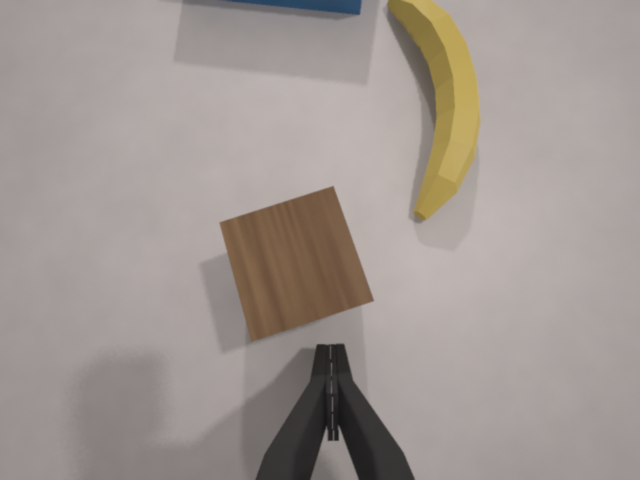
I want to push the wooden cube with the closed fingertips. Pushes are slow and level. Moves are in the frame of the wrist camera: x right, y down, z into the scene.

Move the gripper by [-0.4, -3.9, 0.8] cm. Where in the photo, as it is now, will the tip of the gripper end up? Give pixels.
[323, 287]

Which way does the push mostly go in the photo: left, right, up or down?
up

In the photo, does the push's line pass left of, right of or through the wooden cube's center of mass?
Right of it

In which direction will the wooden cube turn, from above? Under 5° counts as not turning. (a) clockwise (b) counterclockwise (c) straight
b

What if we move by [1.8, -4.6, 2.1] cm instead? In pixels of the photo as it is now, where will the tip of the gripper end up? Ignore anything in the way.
[360, 273]

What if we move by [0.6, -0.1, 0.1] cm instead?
[341, 361]

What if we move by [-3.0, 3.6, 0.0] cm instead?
[273, 432]

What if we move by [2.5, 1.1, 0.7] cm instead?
[376, 379]
